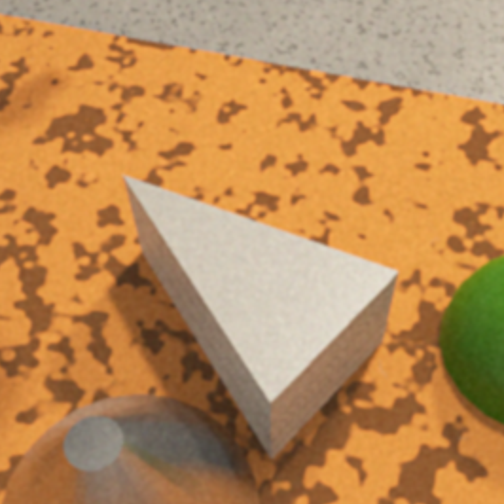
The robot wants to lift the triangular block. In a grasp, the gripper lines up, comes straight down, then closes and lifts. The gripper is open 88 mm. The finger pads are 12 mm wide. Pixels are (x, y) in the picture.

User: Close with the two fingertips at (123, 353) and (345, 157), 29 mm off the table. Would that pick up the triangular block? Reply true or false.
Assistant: true
